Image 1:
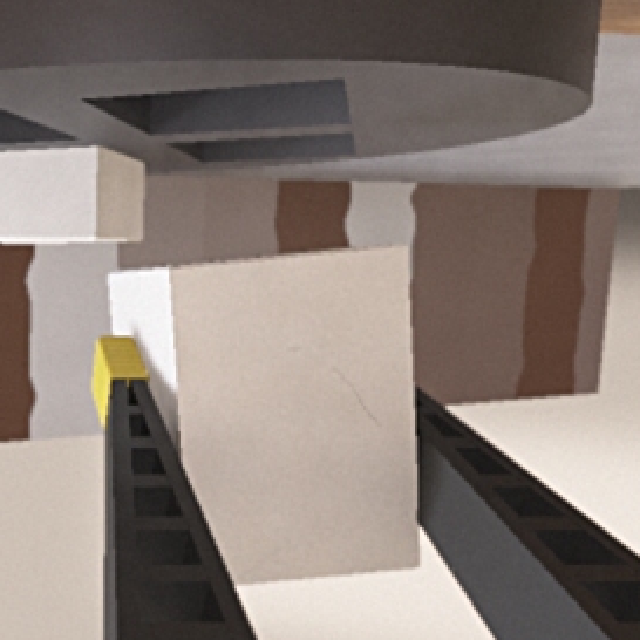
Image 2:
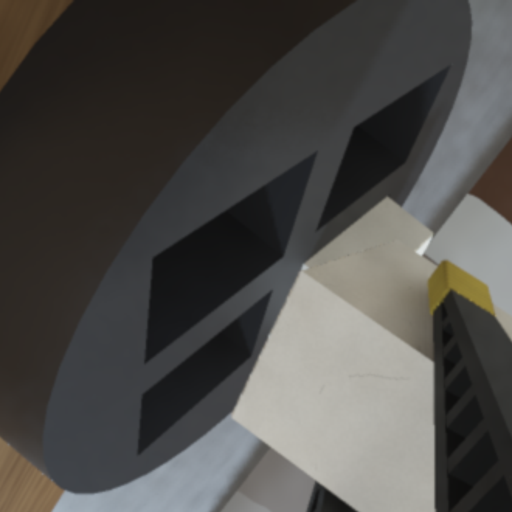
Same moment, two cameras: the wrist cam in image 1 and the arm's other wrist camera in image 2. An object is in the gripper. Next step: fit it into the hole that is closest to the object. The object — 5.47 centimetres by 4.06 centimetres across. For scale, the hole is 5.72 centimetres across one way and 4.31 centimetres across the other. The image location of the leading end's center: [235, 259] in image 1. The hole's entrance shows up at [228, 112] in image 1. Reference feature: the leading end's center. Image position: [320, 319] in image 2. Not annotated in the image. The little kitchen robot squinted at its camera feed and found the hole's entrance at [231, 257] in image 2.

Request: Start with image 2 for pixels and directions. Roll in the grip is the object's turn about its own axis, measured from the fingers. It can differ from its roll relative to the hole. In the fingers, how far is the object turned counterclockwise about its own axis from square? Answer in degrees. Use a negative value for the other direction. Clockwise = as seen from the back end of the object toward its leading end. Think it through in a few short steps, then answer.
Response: Across its leading end, its midline runs from [290, 378] to [353, 253]
Square in the fingers, that would run from [289, 378] to [353, 253]
So it's rolled about 0°
=> 0
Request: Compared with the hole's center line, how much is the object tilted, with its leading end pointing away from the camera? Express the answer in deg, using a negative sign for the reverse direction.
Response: 5
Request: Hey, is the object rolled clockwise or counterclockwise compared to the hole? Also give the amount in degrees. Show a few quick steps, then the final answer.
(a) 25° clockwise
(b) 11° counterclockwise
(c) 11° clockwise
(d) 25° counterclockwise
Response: Across its leading end, its midline runs from [290, 378] to [353, 253]
Matched to the hole, that would run from [307, 363] to [334, 265]
So it's rolled about 25° clockwise
=> a
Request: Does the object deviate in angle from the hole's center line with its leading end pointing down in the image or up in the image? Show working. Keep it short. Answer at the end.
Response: Leading end at [320, 319]
30 mm back along its center line: [416, 386]
If it were straight, that would be at [411, 393]
The difference has a component of 7.7 px up in the image
At about 3.99 px/mm, that's 7.7 / 3.99 = 1.9 mm
Its back end leans asin(1.9 / 30) = 4° that way, so its leading end points down in the image
=> Down
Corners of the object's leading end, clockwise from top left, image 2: [299, 271], [393, 240], [334, 351], [232, 413]
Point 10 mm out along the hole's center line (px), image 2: [261, 281]
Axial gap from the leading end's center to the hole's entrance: 28.6 mm
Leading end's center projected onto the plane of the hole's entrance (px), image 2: [234, 249]
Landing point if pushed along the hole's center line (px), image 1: [241, 112]
